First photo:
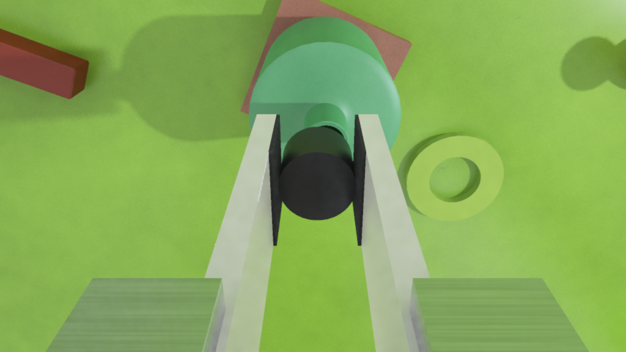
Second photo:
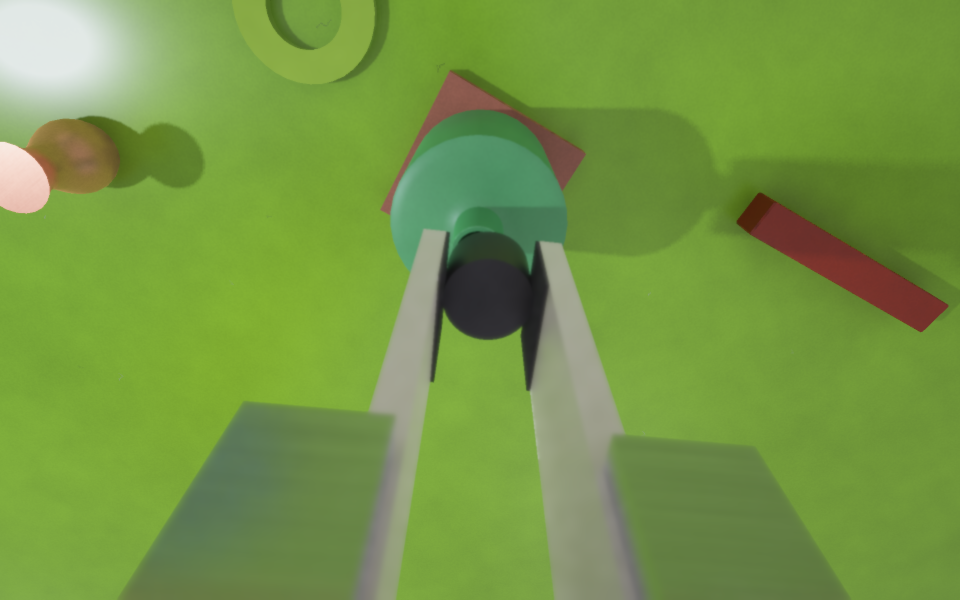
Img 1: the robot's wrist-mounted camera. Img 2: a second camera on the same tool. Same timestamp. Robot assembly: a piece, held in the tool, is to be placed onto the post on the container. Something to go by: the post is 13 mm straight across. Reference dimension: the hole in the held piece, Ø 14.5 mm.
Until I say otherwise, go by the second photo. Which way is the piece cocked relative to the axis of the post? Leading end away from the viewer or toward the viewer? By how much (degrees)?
0°
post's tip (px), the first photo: [325, 143]
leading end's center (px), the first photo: [317, 158]
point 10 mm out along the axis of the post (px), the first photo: [326, 158]
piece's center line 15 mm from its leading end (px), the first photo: [317, 185]
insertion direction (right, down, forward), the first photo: [0.00, -0.46, 0.89]
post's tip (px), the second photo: [477, 252]
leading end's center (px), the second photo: [487, 269]
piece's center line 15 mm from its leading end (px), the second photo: [488, 299]
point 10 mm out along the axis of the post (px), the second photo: [477, 268]
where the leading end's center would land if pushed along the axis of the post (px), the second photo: [487, 252]
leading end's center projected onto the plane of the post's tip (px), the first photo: [317, 143]
